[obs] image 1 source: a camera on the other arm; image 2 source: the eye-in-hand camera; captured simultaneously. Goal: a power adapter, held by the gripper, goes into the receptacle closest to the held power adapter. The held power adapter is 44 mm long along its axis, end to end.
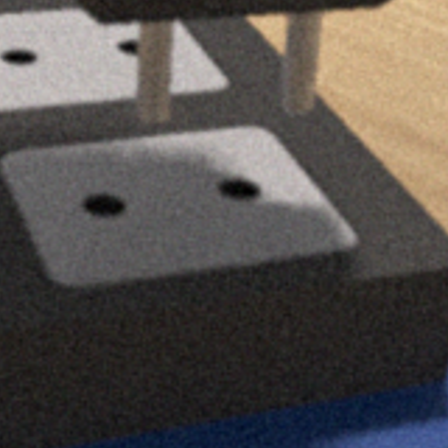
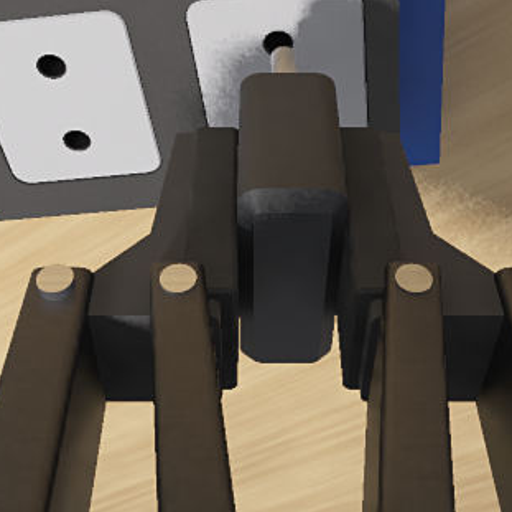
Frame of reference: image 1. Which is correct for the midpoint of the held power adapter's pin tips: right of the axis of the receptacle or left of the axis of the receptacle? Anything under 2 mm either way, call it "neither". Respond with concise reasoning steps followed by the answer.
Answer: Leading end at [225, 112], receptacle at [173, 197]
Gap along the axis ≈ 12.1 mm
Pushed straight in, it lands at [215, 192]
Its miss has a component of 42.1 px right
Scale that way ≈ 7.58 px/mm
Offset = 42.1 / 7.58 = 5.6 mm
Final answer: right

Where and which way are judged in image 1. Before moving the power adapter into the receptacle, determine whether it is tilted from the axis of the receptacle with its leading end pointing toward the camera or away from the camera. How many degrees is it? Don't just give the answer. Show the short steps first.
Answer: If it were straight, the power adapter would be seen about 62° from end-on
It's seen about 62° from end-on
Its tail end leans 62 - 62 = 0°
Final answer: 0 deg

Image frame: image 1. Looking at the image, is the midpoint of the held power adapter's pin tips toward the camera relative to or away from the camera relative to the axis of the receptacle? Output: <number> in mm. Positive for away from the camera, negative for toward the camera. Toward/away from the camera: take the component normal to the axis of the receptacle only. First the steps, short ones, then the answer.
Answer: Image 1: leading end at [225, 112], receptacle at [173, 197]
Image 2: leading end at [282, 97], receptacle at [282, 83]
Let g be the gap along the axis, d the offset away from image 1's camera, and s the offset to the right in image 1
s ≈ 5.5 mm
In image 1 it looks 11.4 mm out along the axis: 0.85 g + 0.52 d - 0.01 s = 11.4
In image 2 it looks -0.2 mm across the axis (right is positive): -0.94 d + 0.35 s = -0.2
Solving: g = 12.1 mm, d = 2.3 mm
Final answer: +2.3

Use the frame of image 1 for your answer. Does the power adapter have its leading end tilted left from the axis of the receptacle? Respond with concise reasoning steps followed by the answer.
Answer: Leading end at [225, 112]
10 mm back along its center line: [230, 42]
If it were straight, that would be at [233, 41]
The difference has a component of 3.4 px left
At about 8.06 px/mm, that's 3.4 / 8.06 = 0.4 mm
Its tail end leans asin(0.4 / 10) = 2° that way, so its leading end points right
Final answer: no

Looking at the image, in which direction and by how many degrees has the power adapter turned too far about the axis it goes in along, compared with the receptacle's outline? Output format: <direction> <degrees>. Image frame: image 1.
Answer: clockwise 7
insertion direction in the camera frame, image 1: [-0.07, 0.86, 0.51]
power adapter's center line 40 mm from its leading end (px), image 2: [288, 274]
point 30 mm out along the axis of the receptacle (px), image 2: [287, 190]
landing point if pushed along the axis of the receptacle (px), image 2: [280, 58]

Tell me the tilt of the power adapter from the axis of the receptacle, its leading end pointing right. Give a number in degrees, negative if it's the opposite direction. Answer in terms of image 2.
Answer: 0
